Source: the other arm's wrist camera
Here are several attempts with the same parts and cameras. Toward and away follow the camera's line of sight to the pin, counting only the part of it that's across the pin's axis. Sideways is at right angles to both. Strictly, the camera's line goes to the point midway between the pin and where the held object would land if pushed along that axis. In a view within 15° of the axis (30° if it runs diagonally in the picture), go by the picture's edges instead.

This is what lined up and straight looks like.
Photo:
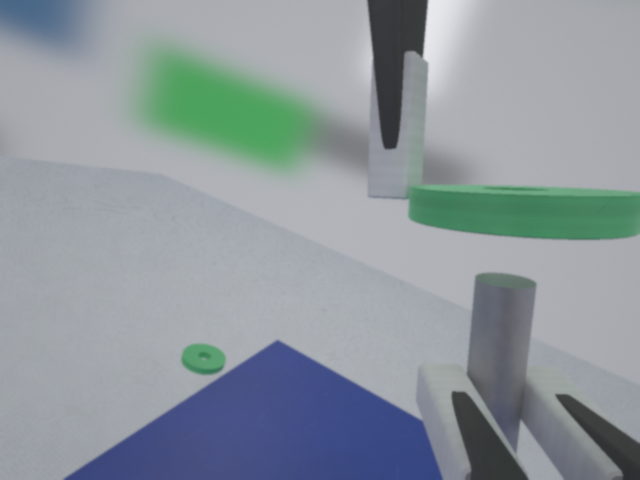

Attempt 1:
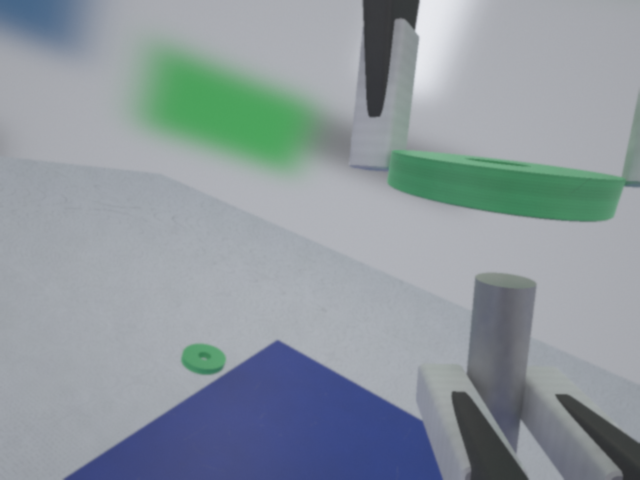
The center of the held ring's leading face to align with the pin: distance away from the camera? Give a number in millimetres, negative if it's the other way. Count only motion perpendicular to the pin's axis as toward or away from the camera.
2
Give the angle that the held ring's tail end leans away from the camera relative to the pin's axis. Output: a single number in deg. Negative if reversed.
-4
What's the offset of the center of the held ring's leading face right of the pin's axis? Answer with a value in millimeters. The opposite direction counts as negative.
-5
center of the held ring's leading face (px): [489, 195]
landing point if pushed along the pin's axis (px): [481, 279]

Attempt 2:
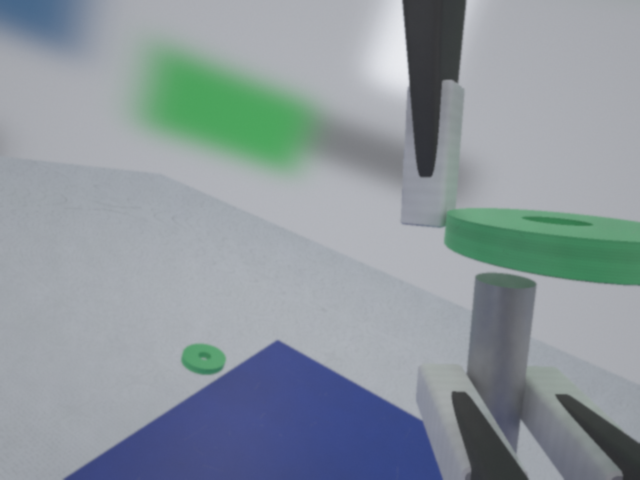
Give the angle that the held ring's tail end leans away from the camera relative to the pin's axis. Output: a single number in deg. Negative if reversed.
0
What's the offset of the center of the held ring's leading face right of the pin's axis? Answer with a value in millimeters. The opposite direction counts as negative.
8
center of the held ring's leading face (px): [550, 253]
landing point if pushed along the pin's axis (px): [546, 283]

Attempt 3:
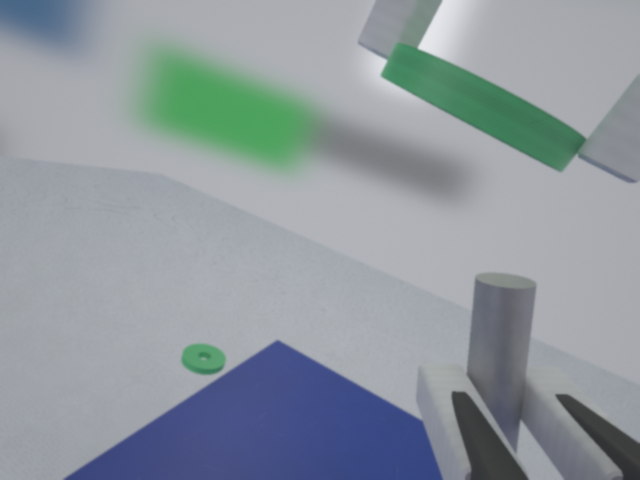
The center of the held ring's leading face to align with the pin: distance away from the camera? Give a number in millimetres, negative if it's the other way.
-2
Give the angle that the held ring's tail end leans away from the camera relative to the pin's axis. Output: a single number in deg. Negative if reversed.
-5
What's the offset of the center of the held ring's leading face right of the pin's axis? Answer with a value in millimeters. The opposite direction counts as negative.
-11
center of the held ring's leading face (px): [466, 122]
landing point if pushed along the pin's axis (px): [455, 272]

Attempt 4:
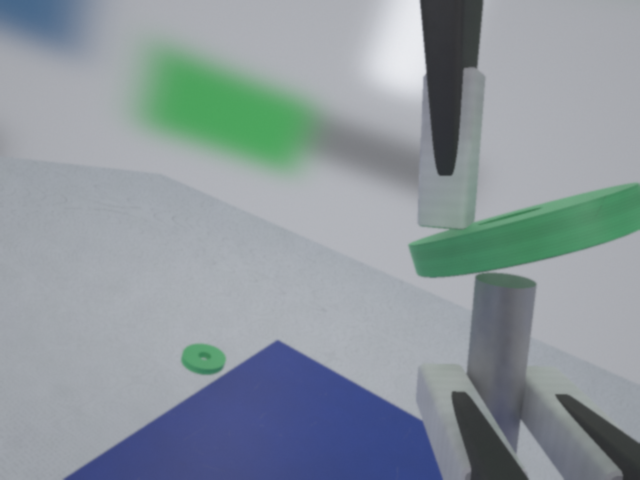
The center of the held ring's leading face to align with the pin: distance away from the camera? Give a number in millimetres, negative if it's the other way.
2
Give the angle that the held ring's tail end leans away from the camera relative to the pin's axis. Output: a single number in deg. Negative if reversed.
3
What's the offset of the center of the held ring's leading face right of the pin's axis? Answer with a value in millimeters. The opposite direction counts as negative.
2
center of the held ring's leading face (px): [518, 248]
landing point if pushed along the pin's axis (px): [515, 283]

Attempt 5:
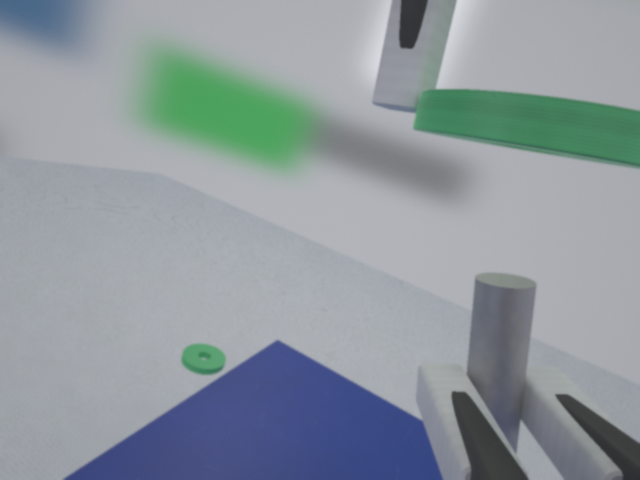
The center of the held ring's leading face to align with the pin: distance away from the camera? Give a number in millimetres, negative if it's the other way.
5
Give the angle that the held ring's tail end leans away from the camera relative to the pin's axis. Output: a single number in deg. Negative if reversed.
-2
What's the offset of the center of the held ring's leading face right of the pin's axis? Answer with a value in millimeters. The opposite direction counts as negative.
1
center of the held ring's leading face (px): [523, 148]
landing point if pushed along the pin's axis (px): [508, 286]

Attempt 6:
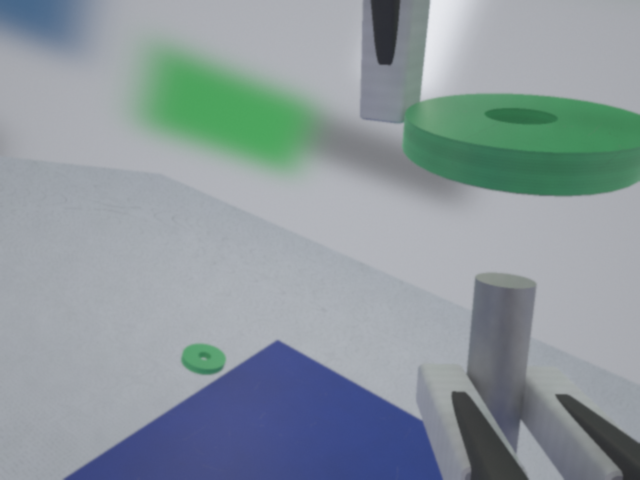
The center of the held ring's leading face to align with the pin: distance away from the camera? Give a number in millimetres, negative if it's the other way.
4
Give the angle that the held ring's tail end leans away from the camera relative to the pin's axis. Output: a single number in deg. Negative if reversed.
-20
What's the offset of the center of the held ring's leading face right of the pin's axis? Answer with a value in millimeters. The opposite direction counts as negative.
-1
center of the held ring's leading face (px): [511, 151]
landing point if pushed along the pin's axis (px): [498, 283]

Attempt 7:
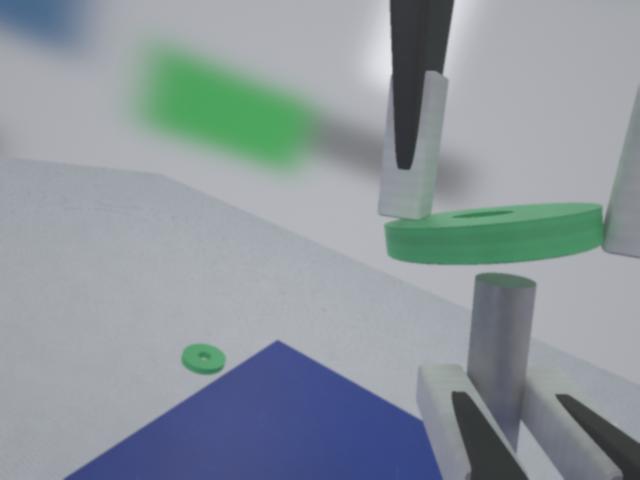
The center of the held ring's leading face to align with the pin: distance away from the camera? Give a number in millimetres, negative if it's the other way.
-1
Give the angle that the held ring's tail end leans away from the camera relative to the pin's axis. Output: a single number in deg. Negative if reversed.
1
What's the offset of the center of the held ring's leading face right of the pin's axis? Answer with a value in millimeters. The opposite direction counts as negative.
-5
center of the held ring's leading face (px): [484, 245]
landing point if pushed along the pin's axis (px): [481, 276]
